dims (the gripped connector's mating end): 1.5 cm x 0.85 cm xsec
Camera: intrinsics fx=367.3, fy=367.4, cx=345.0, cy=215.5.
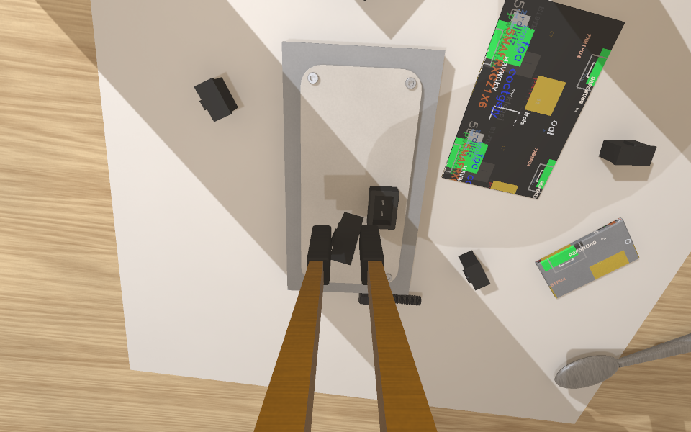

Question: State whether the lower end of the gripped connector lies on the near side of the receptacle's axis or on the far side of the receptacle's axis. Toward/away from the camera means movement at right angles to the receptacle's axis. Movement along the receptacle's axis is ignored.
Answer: Near side
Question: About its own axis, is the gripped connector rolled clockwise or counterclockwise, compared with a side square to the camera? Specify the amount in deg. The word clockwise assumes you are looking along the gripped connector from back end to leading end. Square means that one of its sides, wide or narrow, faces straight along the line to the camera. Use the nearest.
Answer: Counterclockwise, 5 degrees
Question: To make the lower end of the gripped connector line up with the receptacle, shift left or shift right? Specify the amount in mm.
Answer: Right, 15.9 mm
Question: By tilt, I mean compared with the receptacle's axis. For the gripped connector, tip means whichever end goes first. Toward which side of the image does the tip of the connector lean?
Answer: Right
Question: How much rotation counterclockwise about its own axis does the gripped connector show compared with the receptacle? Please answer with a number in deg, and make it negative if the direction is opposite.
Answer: -10
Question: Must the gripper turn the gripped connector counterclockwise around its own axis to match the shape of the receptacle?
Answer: Yes
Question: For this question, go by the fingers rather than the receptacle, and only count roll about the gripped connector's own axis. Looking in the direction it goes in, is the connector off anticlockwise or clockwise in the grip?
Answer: clockwise
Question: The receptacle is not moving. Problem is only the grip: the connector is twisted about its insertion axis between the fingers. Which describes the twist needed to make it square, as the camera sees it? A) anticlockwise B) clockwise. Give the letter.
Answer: A
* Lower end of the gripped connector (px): (350, 229)
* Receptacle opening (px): (383, 210)
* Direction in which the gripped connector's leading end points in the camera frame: [0.18, -0.42, 0.89]
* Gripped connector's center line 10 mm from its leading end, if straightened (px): (350, 240)
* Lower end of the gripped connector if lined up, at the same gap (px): (387, 232)
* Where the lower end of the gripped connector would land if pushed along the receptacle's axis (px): (349, 208)
